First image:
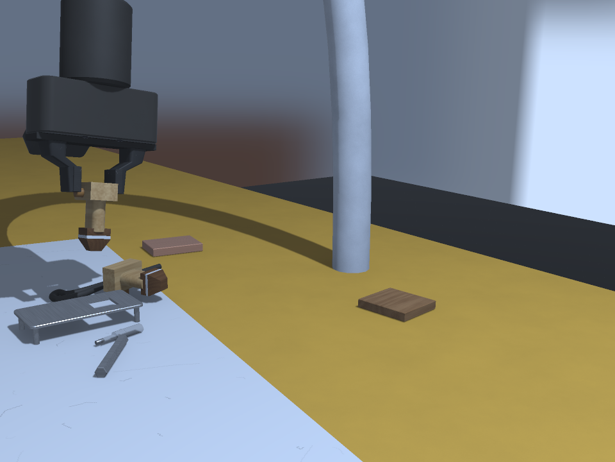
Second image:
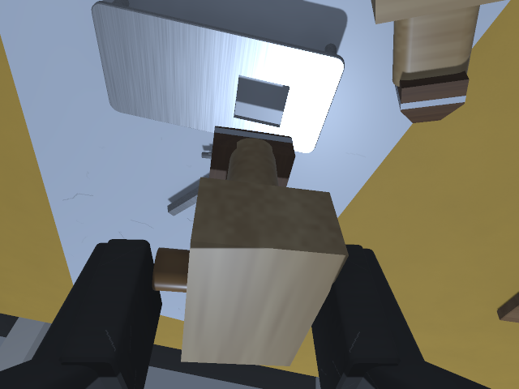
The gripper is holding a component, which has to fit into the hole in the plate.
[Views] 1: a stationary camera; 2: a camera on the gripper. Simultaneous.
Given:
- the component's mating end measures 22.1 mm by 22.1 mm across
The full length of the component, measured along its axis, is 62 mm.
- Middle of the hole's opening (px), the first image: x=102, y=303
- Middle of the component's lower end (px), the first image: x=93, y=250
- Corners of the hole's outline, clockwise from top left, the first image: x=86, y=302, x=109, y=297, x=119, y=304, x=95, y=308
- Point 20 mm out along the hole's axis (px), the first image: x=101, y=282
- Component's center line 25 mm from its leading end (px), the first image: x=94, y=223
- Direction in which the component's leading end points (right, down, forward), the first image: [-0.04, 1.00, 0.01]
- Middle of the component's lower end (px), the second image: x=247, y=144
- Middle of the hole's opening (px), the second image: x=260, y=102
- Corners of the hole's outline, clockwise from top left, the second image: x=238, y=74, x=290, y=86, x=279, y=127, x=233, y=117
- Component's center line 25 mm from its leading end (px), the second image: x=248, y=192
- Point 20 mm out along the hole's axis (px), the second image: x=253, y=129
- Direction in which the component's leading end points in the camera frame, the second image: [-0.04, -0.65, 0.76]
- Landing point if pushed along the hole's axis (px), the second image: x=266, y=73
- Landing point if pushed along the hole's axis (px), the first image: x=96, y=298
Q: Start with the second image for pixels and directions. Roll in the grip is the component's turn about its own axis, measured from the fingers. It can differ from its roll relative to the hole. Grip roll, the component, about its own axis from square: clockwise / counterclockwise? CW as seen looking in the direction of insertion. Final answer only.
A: Clockwise
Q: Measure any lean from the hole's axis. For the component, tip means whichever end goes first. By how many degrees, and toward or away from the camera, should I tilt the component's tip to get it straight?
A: 10 degrees, toward the camera.
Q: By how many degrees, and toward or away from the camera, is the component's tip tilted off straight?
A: 10 degrees, away from the camera.
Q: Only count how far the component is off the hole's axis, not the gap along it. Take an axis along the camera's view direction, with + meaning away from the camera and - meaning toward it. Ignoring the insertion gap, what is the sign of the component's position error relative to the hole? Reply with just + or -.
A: -
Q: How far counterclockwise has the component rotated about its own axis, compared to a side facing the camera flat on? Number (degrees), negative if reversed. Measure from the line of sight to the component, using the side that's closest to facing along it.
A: -10
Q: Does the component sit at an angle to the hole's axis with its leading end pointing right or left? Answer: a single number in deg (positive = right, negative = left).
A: -8
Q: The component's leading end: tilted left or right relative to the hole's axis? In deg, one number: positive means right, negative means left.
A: -8
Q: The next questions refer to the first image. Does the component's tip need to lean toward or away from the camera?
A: It needs to lean away from the camera.
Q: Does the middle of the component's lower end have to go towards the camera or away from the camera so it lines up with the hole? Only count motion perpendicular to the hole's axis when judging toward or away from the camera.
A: Towards
